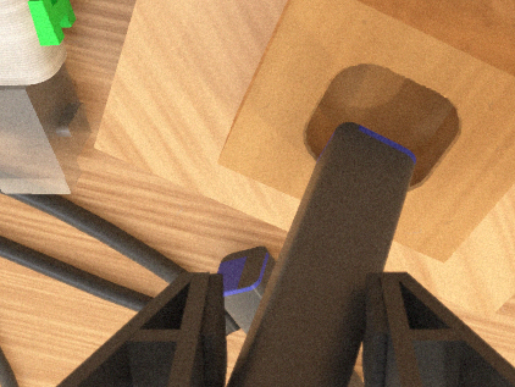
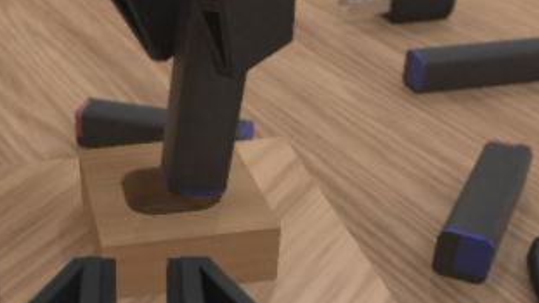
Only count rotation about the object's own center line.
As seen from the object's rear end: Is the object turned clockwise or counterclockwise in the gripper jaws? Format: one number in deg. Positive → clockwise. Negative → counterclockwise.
+21
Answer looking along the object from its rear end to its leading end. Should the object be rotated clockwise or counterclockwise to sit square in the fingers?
Counterclockwise
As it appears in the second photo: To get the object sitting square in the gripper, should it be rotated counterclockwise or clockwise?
Counterclockwise
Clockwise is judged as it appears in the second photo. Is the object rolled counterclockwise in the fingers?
No
